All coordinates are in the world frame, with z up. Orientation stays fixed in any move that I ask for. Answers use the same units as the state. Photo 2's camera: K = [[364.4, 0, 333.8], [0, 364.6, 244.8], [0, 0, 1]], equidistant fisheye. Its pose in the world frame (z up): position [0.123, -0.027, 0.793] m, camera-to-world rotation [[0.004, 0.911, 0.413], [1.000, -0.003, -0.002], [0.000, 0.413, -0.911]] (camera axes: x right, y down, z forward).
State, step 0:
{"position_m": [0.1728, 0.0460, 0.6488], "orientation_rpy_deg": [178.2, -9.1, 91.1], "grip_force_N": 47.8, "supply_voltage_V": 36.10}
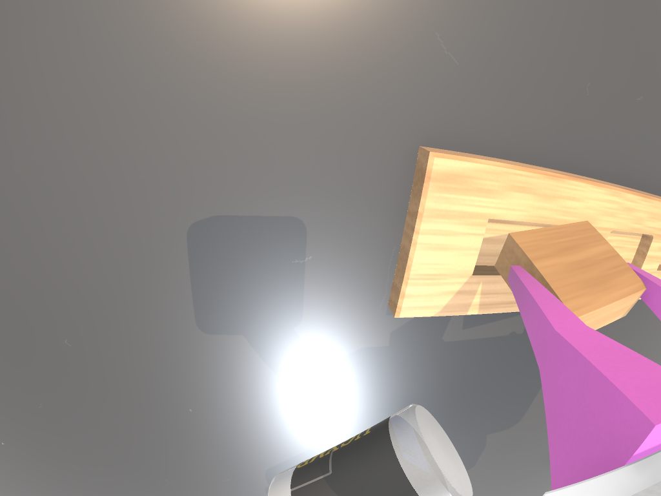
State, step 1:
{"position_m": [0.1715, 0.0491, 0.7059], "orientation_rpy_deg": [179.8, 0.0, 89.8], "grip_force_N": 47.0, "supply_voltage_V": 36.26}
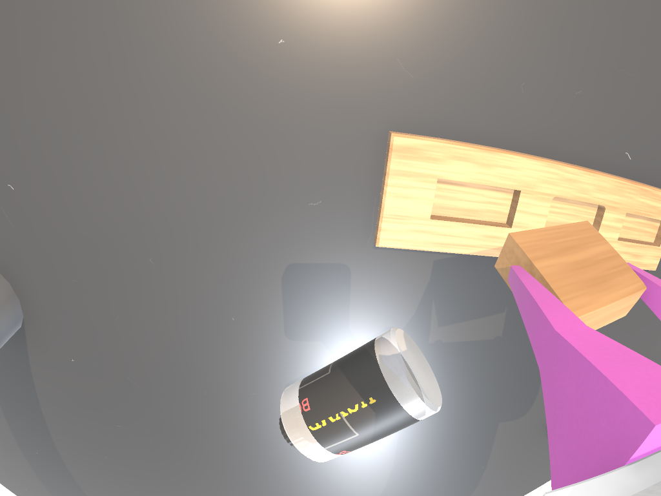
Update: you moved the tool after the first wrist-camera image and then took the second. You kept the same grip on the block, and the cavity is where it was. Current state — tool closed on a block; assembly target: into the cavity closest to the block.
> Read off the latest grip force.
47.0 N
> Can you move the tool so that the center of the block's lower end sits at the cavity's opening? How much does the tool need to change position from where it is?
[0.0079, -0.0004, -0.0641]
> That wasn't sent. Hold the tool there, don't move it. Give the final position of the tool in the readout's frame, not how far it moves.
[0.1715, 0.0491, 0.7059]
